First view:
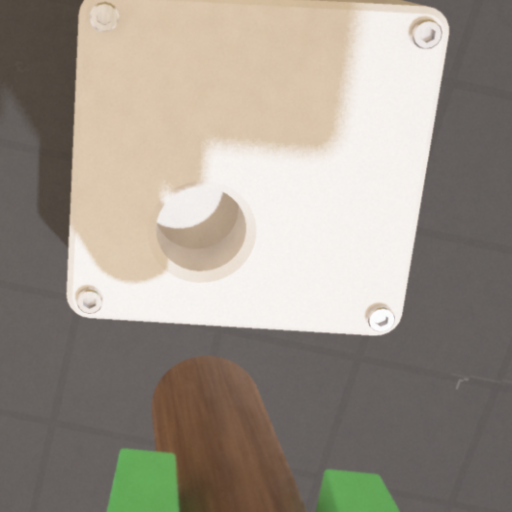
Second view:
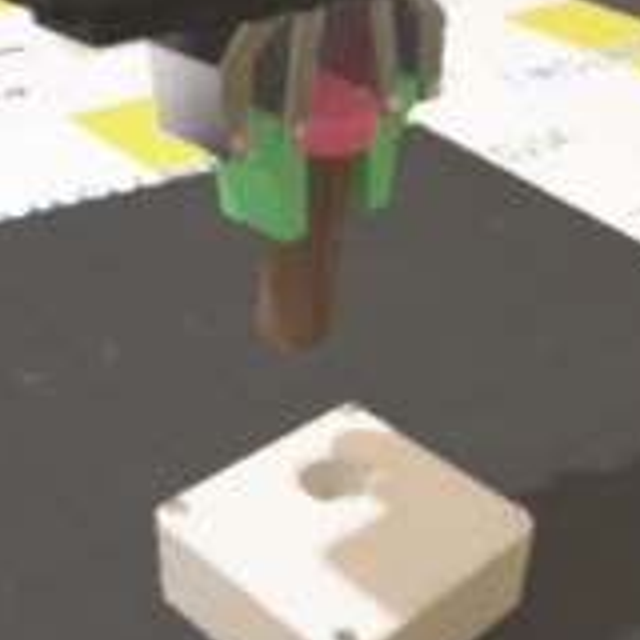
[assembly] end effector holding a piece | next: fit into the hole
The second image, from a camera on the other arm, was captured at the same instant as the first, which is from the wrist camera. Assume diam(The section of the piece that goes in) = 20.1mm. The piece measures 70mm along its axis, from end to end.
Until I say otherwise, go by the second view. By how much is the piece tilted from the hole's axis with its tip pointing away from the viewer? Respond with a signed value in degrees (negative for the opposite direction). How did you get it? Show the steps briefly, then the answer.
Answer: If it were straight, the piece would be seen about 58° from end-on
It's seen about 53° from end-on
Its tail end leans 58 - 53 = 5° toward the viewer, so its tip points away from the viewer
Answer: 5
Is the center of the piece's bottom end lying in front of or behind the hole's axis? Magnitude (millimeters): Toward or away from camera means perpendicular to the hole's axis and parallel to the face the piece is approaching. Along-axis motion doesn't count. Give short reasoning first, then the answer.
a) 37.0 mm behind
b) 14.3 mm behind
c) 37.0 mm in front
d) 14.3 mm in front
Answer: The second view: tip at [293, 330], hole at [334, 475]
The first view: tip at [205, 404], hole at [201, 232]
Let g be the gap along the axis, d the offset away from the second view's camera, and s the offset to the right in the second view
s ≈ -12.7 mm
In the second view it looks 39.3 mm out along the axis: 0.77 g + 0.63 d + 0.02 s = 39.3
In the first view it looks -6.9 mm across the axis (right is positive): -0.89 d - 0.46 s = -6.9
Solving: g = 39.7 mm, d = 14.3 mm
Answer: b
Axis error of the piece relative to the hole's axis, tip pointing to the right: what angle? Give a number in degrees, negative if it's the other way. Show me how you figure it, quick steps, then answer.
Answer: Tip at [293, 330]
50 mm back along its center line: [311, 169]
If it were straight, that would be at [296, 159]
The difference has a component of 14.9 px to the right
At about 4.04 px/mm, that's 14.9 / 4.04 = 3.7 mm
Its tail end leans asin(3.7 / 50) = 4° that way, so its tip points to the left
Answer: -4
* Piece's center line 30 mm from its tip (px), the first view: [227, 494]
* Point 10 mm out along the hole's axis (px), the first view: [206, 249]
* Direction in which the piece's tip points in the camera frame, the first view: [0.02, -0.16, 0.99]
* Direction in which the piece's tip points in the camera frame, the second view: [-0.14, 0.73, 0.67]
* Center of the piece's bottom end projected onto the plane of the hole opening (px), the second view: [291, 443]
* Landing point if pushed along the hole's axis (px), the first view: [189, 309]
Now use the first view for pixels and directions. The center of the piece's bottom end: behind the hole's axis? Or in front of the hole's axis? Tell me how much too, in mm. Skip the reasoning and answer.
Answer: Behind, 18.2 mm
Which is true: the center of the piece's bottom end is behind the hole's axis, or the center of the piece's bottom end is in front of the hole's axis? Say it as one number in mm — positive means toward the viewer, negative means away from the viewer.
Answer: -18.2
